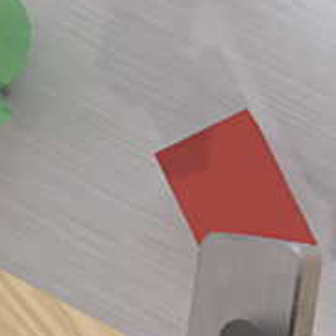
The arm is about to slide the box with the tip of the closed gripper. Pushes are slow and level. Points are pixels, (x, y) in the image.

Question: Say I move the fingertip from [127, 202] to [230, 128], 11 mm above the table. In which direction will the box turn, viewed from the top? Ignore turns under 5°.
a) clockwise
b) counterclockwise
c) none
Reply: a
